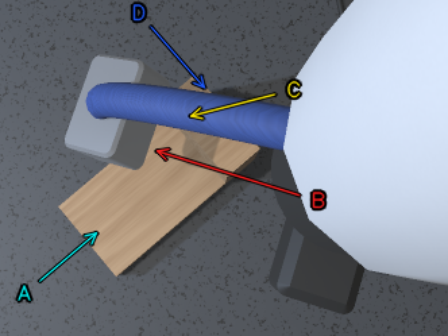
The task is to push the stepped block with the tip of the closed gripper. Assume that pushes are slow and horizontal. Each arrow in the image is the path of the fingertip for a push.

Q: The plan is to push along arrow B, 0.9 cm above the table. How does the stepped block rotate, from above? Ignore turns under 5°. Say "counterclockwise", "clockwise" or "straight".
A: counterclockwise
